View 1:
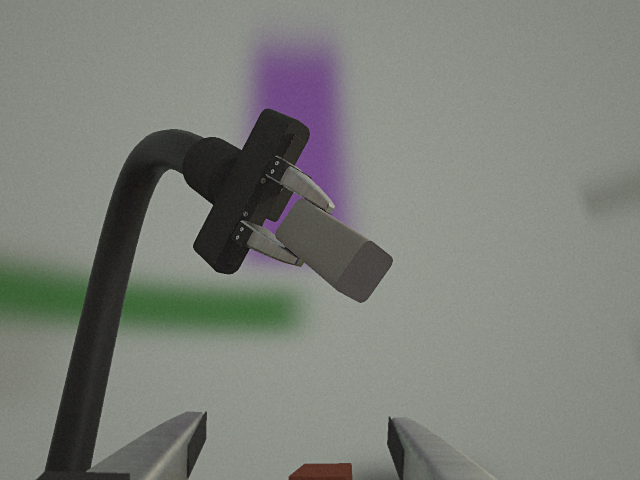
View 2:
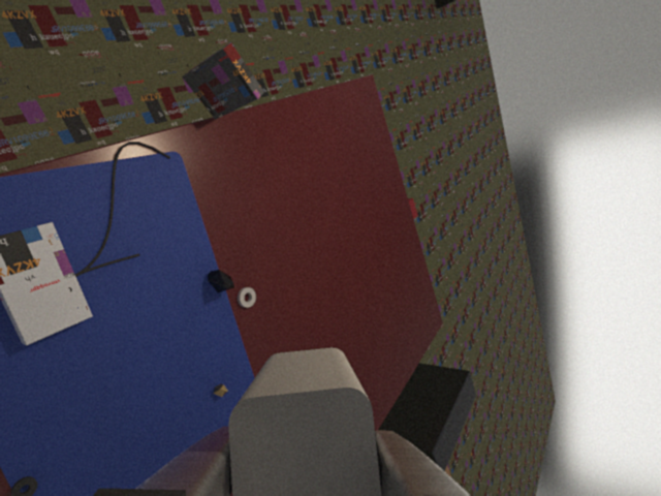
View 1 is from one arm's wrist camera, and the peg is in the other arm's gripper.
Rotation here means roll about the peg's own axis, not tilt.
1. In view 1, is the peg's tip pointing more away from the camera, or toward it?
toward
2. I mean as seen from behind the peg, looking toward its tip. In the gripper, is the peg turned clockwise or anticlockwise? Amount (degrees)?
anticlockwise, 7.5 deg
